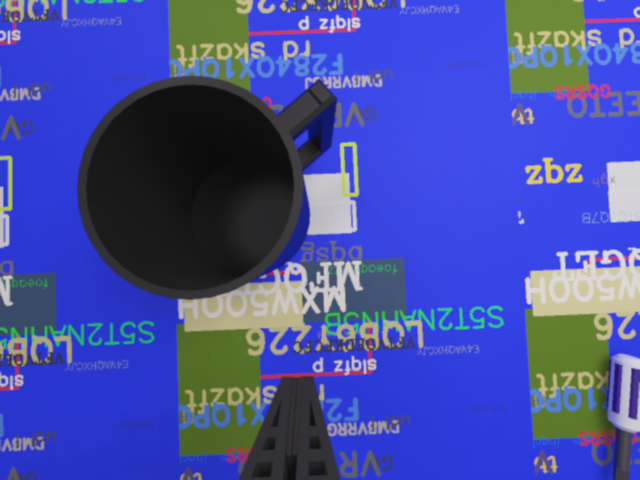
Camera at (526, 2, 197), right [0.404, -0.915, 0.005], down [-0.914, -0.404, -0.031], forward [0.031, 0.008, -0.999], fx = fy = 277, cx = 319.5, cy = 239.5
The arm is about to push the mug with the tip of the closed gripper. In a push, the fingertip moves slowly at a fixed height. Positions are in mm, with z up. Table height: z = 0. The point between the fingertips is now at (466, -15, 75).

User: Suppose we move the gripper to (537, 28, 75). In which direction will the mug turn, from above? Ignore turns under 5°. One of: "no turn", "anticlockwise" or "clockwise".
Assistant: anticlockwise
